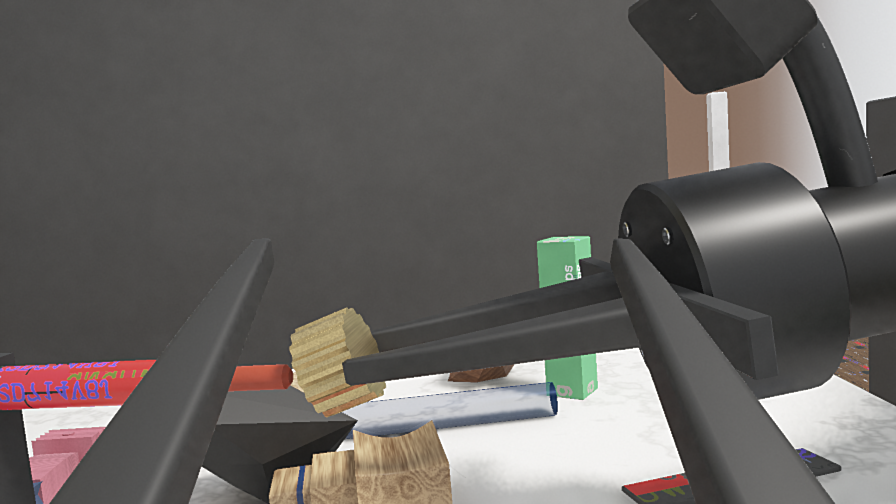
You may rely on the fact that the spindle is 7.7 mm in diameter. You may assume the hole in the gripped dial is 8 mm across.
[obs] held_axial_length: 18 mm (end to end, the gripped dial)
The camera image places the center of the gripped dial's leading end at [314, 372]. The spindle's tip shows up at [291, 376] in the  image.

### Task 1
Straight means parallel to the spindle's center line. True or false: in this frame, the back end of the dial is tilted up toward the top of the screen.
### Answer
True
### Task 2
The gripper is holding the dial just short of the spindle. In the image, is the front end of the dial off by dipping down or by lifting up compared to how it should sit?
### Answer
down
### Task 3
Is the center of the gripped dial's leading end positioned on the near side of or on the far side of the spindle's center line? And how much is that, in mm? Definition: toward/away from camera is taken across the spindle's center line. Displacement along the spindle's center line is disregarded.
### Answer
0.1 mm to the far side
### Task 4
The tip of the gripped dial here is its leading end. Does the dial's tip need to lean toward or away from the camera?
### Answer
It needs to lean toward the camera.
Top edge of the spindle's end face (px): [290, 369]
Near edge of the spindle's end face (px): [288, 376]
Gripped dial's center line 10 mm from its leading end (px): [343, 360]
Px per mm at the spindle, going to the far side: 1.1
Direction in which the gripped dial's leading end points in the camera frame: [-0.91, 0.39, 0.16]
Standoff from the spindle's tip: 7.6 mm
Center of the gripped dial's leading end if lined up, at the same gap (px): [314, 375]
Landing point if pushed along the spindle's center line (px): [291, 372]
